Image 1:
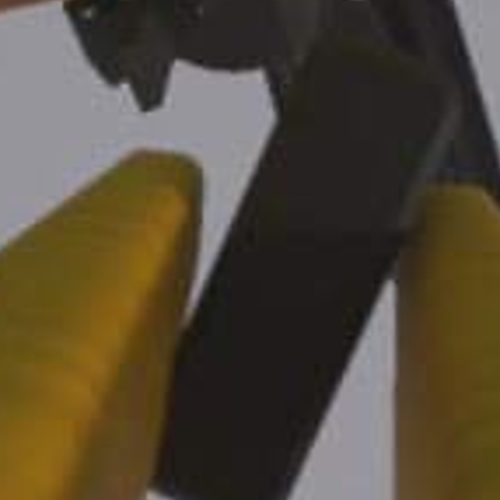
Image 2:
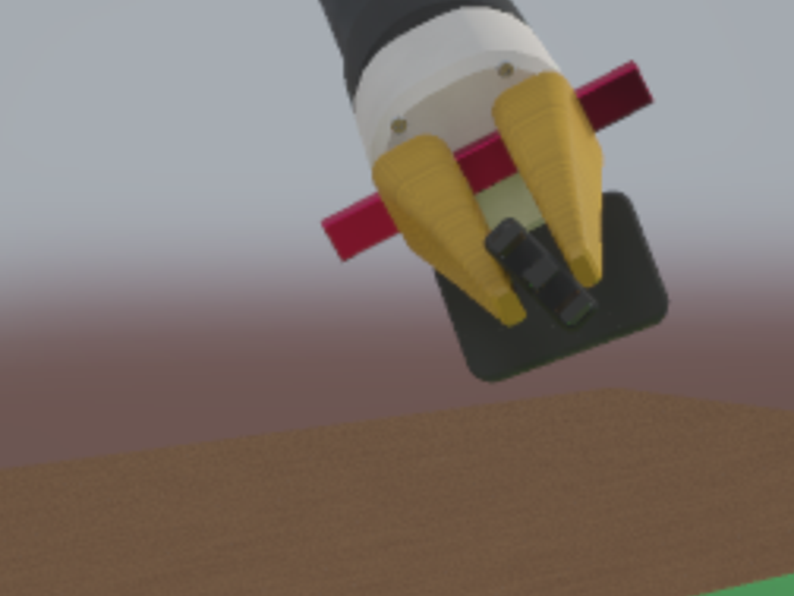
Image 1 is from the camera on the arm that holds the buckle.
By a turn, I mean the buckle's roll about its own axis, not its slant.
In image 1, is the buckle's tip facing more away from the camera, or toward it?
away

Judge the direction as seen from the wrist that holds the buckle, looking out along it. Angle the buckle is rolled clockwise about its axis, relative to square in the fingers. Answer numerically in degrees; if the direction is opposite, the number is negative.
+17.4
